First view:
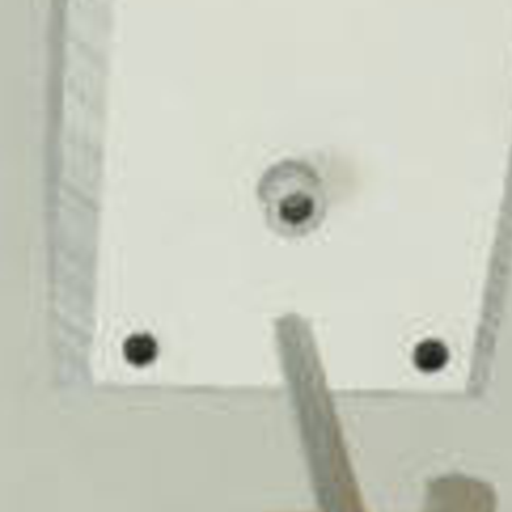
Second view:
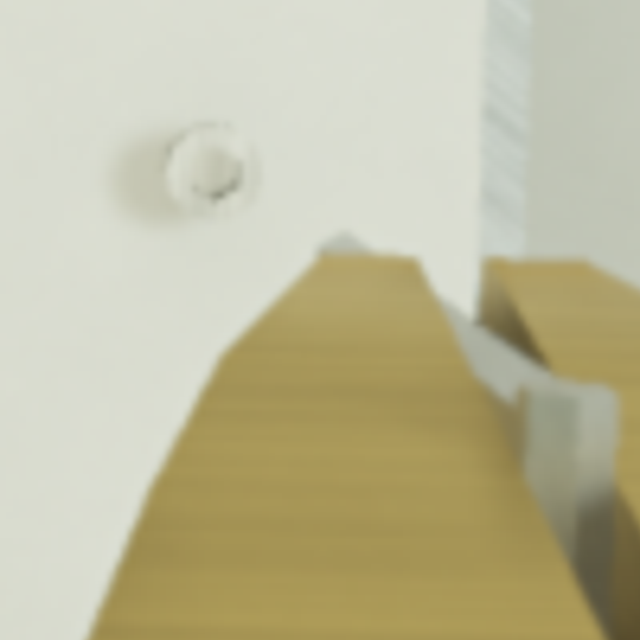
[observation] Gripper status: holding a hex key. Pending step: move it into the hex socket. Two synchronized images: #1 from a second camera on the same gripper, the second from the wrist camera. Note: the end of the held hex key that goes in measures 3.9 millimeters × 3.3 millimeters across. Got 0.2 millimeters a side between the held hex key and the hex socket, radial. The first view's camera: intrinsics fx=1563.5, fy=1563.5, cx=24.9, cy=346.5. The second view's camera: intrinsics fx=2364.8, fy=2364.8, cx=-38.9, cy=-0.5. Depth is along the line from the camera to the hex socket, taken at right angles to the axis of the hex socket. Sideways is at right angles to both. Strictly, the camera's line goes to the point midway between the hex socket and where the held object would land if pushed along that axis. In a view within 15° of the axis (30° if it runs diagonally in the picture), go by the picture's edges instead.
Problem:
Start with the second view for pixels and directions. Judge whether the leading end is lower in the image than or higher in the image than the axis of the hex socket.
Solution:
lower
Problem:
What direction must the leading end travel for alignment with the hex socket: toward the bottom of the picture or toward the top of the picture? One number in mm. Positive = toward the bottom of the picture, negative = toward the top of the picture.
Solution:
-3
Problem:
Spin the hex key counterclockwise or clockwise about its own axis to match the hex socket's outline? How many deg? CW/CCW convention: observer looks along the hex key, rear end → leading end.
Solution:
Hard to tell from this view: probably between 11 deg clockwise and 19 deg counterclockwise. A closer look or another angle would help.
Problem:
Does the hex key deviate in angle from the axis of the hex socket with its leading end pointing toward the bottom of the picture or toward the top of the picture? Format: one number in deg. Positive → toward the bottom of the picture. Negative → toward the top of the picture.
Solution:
-1
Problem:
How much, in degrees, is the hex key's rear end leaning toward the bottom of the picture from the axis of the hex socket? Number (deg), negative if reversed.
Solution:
+1
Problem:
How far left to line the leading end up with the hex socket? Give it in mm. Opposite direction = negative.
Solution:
+6
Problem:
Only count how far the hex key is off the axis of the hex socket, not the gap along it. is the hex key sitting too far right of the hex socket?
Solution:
yes
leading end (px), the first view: [290, 328]
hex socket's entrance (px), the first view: [296, 208]
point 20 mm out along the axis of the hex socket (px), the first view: [326, 288]
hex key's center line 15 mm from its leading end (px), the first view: [311, 410]
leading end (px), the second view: [343, 260]
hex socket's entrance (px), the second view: [214, 173]
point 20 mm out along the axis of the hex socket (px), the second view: [230, 189]
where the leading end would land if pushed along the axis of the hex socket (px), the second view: [294, 217]
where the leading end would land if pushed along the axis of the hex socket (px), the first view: [243, 180]
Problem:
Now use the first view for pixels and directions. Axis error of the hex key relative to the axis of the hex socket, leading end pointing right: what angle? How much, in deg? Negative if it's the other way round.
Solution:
+1
